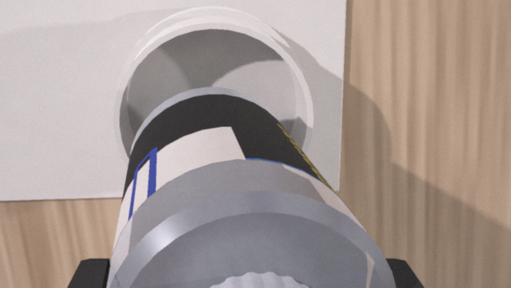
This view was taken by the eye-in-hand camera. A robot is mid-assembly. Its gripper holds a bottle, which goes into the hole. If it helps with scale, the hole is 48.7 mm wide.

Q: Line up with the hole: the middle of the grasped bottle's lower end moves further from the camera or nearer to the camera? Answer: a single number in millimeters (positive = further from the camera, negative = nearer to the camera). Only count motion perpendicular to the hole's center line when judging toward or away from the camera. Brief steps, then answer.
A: Leading end at [209, 162], hole at [213, 122]
Gap along the axis ≈ 3.6 mm
Pushed straight in, it lands at [209, 157]
Its miss has a component of 34.4 px further from the camera
Scale that way ≈ 3.63 px/mm
Offset = 34.4 / 3.63 = 9.5 mm
Final answer: -9.5
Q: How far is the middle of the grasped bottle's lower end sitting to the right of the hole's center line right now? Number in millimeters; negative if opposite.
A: -1.6
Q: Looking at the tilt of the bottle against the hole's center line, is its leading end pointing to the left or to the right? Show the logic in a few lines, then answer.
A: Leading end at [209, 162]
50 mm back along its center line: [238, 274]
If it were straight, that would be at [215, 280]
The difference has a component of 22.8 px to the right
At about 6.23 px/mm, that's 22.8 / 6.23 = 3.7 mm
Its back end leans asin(3.7 / 50) = 4° that way, so its leading end points to the left
Final answer: Left
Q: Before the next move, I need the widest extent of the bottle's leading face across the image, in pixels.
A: 143
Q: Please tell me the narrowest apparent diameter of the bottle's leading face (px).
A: 134
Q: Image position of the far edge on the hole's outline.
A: [219, 208]
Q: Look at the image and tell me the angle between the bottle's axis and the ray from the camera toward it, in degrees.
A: 22
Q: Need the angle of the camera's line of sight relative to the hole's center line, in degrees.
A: 18
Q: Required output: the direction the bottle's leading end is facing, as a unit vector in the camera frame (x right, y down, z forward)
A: [-0.08, -0.22, 0.97]
